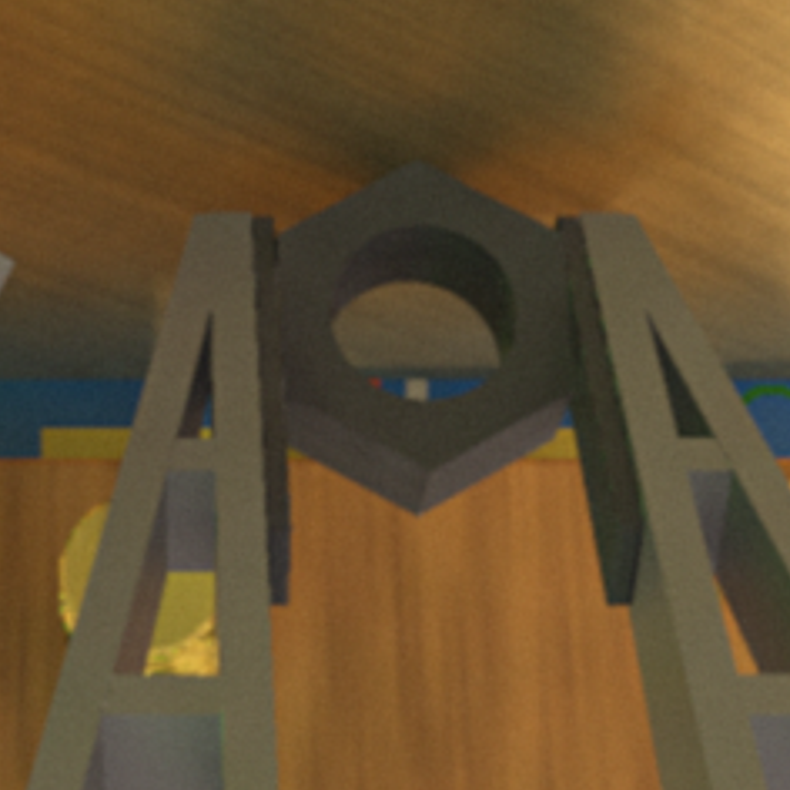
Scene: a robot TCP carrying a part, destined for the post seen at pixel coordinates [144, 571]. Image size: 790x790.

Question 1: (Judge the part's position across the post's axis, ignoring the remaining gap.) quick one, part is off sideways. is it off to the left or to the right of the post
to the right
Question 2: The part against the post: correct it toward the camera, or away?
toward the camera
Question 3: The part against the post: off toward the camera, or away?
away
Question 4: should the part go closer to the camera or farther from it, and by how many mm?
closer to the camera, 16.8 mm
